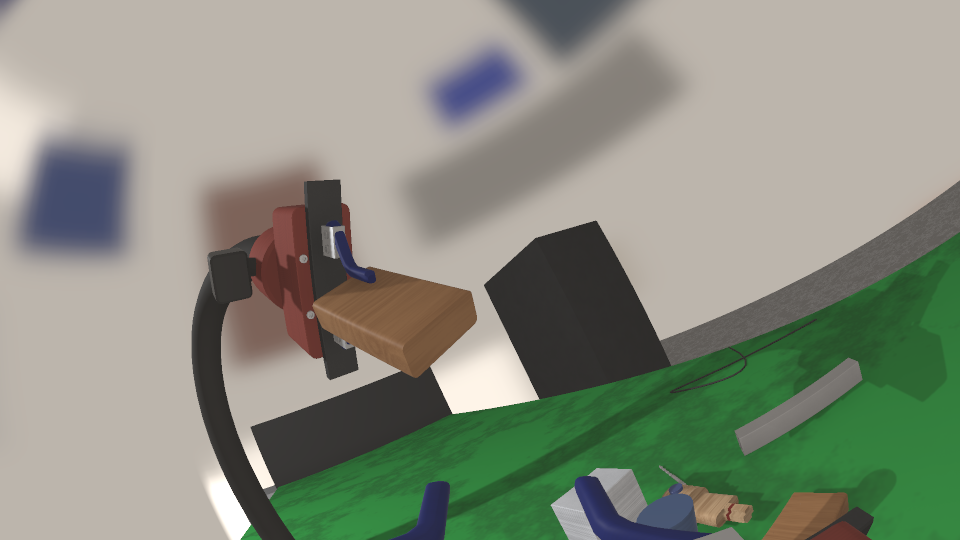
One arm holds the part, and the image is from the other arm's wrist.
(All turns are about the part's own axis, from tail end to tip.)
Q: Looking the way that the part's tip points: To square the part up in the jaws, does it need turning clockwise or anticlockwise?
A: Anticlockwise
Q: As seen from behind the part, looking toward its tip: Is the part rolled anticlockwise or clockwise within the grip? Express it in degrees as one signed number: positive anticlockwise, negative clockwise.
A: -18
